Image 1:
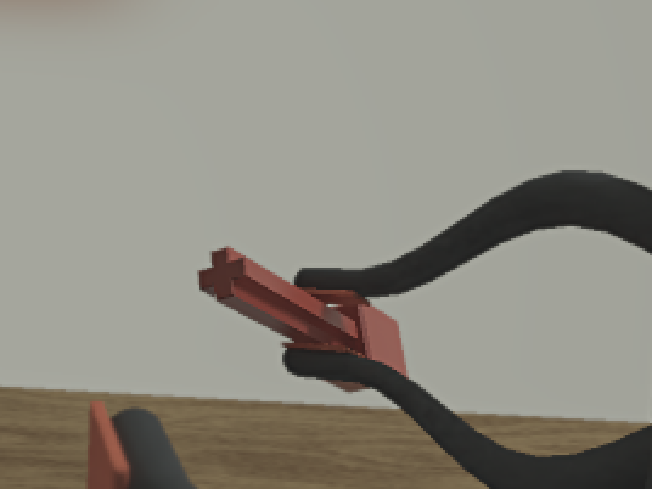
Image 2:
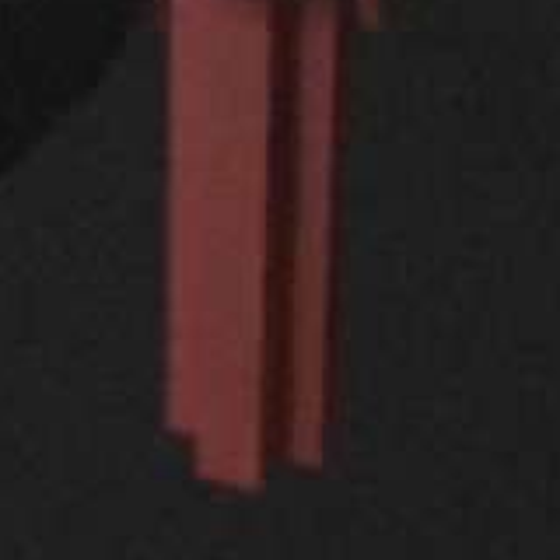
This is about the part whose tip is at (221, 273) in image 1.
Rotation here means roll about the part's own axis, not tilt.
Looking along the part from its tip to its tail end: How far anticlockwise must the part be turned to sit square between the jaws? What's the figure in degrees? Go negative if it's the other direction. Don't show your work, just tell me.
-18

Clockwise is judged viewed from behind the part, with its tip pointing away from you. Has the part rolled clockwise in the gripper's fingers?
yes

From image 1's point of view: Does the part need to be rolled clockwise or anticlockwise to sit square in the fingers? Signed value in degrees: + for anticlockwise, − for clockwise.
-18
